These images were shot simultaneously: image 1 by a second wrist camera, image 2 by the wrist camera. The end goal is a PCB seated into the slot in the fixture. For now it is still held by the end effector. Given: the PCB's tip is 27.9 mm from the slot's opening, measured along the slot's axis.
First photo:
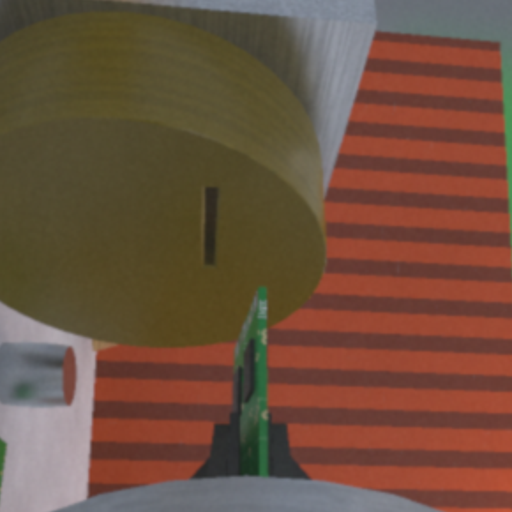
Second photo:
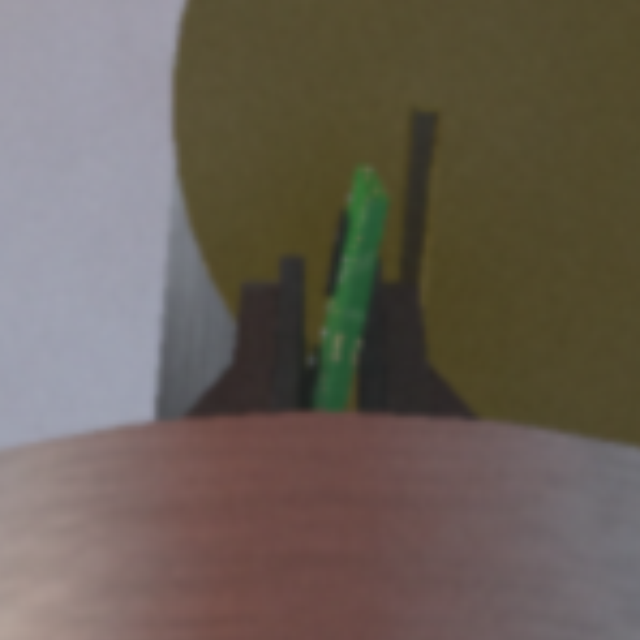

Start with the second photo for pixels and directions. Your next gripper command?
Roll the PCB 6.4 degrees anticlockwise, as seen from its back end. Shift the PCB 9.9 mm to the right and 4.7 mm toward the top of the picture. Then push it straight in.
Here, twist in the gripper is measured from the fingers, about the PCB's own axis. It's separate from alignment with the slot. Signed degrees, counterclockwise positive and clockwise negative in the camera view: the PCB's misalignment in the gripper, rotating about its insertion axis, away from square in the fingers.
-11.6°
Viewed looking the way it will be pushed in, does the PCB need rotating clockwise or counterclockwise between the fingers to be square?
counterclockwise
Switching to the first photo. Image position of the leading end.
[248, 320]
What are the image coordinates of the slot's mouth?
[210, 232]
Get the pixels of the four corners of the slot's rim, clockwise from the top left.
[204, 188], [218, 189], [214, 267], [203, 266]
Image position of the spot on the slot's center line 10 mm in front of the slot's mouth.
[209, 265]
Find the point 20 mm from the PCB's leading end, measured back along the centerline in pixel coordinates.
[248, 402]
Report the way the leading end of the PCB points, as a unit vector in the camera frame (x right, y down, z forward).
[0.00, -0.94, 0.35]
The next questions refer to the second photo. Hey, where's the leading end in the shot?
[337, 299]
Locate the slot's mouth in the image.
[414, 232]
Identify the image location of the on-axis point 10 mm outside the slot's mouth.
[419, 240]
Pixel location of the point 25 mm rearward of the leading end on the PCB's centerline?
[336, 338]
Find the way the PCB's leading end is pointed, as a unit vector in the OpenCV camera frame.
[0.00, -0.10, 1.00]
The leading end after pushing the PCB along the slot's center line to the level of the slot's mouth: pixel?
[337, 269]
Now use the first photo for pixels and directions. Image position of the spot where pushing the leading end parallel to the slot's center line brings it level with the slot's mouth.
[249, 220]
